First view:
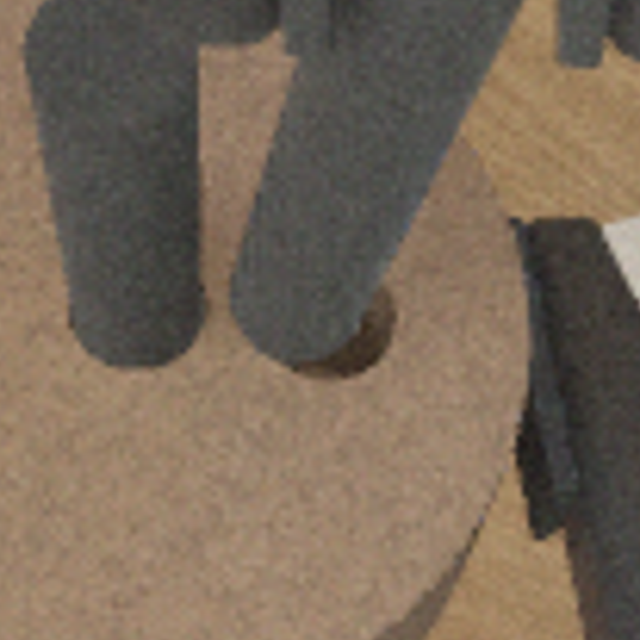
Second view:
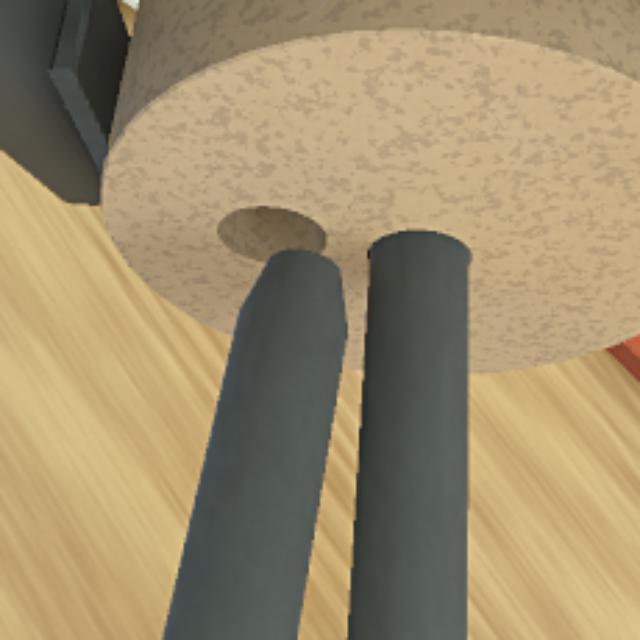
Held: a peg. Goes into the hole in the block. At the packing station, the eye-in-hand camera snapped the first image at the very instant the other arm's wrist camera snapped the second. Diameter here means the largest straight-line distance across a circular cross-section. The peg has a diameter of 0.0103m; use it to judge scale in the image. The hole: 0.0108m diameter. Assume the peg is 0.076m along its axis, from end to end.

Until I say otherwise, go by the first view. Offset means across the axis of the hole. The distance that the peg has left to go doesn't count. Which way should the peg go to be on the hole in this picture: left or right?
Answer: right

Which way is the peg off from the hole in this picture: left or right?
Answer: left

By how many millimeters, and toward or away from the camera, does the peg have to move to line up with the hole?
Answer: 2.1 mm away from the camera.

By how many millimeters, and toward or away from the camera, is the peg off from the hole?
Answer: 2.1 mm toward the camera.

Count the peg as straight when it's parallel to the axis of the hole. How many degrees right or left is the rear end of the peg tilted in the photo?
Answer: 5° right.

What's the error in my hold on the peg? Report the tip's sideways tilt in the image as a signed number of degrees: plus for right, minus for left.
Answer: -5°
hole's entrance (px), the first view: x=328, y=316
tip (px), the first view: x=288, y=318
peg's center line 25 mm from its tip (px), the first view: x=330, y=213
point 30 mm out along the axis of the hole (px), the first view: x=348, y=170
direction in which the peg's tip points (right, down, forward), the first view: [-0.25, 0.29, 0.92]
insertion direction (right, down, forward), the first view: [-0.16, 0.33, 0.93]
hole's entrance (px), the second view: x=272, y=236
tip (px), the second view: x=304, y=270
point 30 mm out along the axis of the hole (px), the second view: x=239, y=533
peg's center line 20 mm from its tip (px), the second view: x=266, y=462
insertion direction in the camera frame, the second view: [0.00, -0.88, 0.47]
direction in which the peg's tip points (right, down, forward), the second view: [0.07, -0.85, 0.52]
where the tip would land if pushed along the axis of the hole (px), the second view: x=308, y=231
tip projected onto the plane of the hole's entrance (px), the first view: x=286, y=337
